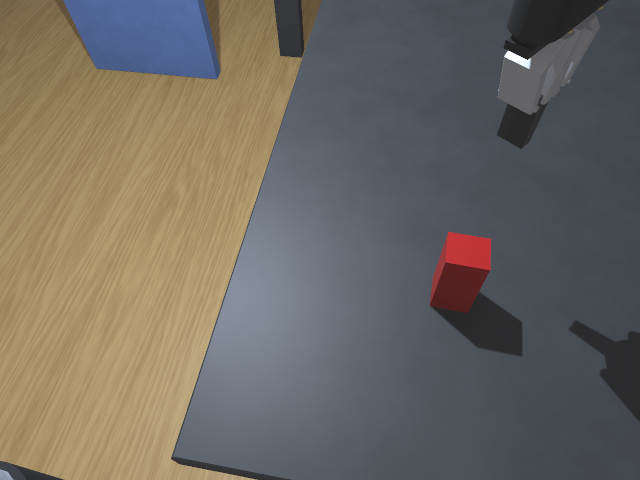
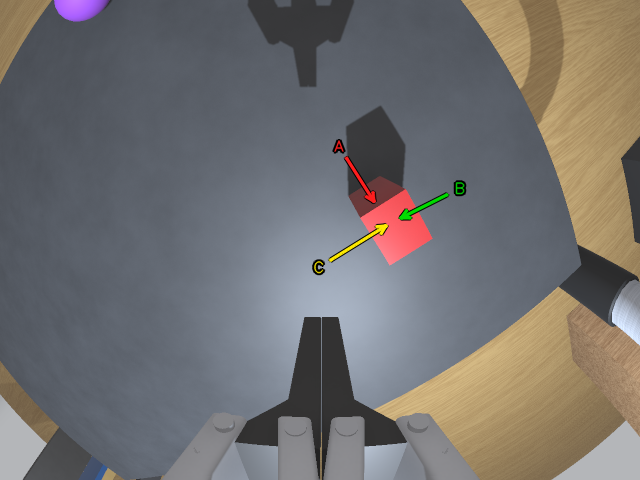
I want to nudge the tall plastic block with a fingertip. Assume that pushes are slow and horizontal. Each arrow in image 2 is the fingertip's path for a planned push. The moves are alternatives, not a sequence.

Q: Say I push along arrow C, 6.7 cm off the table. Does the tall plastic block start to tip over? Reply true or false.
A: true

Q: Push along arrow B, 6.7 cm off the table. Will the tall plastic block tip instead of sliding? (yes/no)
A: yes
